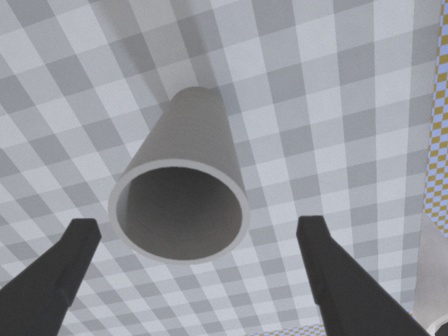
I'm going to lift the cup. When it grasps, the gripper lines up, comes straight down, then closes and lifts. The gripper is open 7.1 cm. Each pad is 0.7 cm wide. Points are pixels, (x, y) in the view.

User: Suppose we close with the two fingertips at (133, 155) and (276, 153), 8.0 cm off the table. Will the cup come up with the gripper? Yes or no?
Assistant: No
